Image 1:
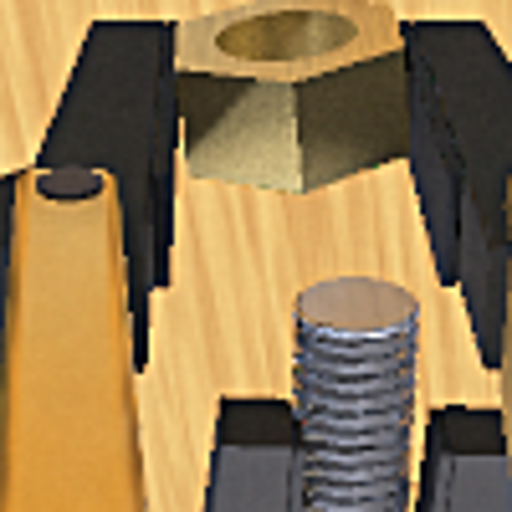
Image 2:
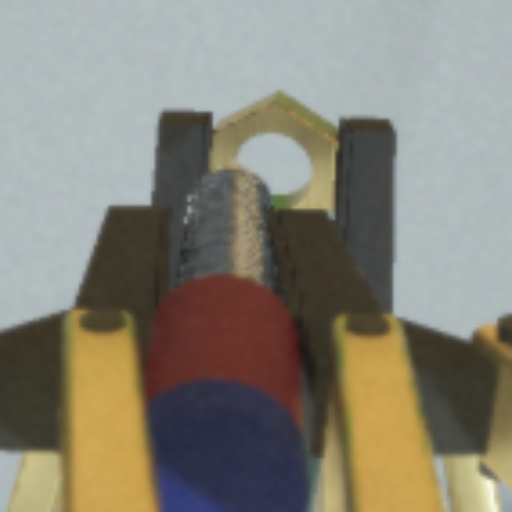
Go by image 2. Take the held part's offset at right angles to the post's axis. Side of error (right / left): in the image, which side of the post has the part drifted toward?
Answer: Right

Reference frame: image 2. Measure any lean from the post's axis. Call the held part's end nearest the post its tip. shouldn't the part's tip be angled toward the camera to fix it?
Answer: no

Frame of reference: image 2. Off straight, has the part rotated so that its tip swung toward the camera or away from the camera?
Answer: Toward the camera

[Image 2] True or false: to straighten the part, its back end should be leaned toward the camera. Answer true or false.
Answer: true

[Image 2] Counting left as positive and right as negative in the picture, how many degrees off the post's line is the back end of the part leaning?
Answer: -6°

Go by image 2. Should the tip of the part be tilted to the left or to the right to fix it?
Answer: The tip should be tilted to the right.

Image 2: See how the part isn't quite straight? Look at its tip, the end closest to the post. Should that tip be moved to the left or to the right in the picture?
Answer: Right
